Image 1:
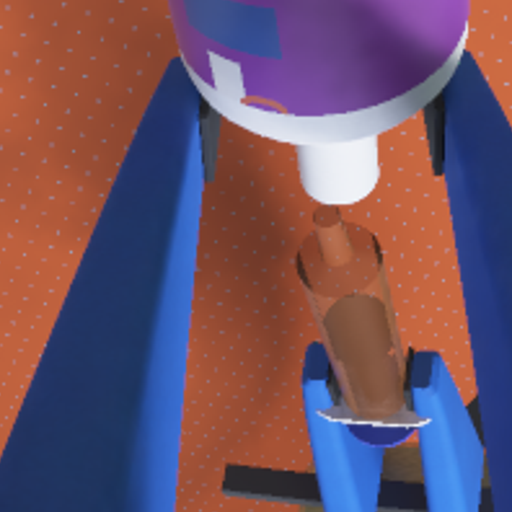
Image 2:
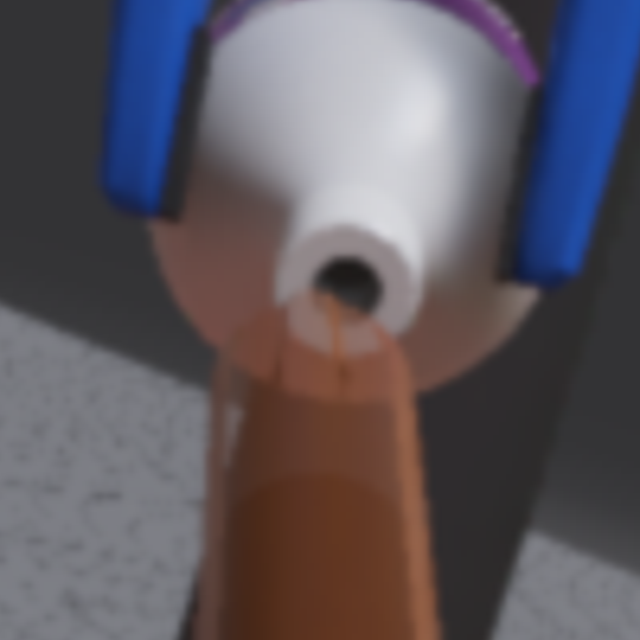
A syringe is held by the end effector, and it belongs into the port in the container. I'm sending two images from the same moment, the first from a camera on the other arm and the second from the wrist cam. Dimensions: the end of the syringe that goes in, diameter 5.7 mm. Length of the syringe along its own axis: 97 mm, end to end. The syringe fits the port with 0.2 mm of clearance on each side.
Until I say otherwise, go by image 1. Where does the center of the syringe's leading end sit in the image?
x=326, y=215
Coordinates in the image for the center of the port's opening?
x=339, y=175
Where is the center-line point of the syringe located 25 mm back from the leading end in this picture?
x=345, y=281
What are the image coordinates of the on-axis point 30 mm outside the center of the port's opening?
x=351, y=277
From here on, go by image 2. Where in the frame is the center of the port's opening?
x=346, y=290
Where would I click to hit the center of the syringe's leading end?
x=309, y=315
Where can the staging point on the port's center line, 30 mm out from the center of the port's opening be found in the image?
x=337, y=391
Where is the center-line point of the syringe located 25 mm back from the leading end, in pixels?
x=312, y=444
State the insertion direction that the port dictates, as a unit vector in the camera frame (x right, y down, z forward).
[0.04, -0.28, 0.96]
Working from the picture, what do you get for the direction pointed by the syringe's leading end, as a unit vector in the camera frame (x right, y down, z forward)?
[-0.01, -0.40, 0.92]
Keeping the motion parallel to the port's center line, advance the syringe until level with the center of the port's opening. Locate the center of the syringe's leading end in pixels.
x=313, y=283
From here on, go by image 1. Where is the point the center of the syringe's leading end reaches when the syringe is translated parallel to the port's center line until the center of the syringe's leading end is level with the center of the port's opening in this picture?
x=321, y=176
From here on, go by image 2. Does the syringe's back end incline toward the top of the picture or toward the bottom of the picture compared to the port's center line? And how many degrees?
7 degrees down
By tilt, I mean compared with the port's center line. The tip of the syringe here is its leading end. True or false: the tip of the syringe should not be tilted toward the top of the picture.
True
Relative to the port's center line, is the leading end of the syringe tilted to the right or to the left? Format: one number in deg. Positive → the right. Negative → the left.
-3
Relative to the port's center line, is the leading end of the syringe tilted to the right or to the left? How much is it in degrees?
3 degrees left
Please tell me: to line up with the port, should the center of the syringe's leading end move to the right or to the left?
Right
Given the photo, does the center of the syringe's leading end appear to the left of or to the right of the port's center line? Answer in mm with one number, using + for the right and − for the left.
-2.8
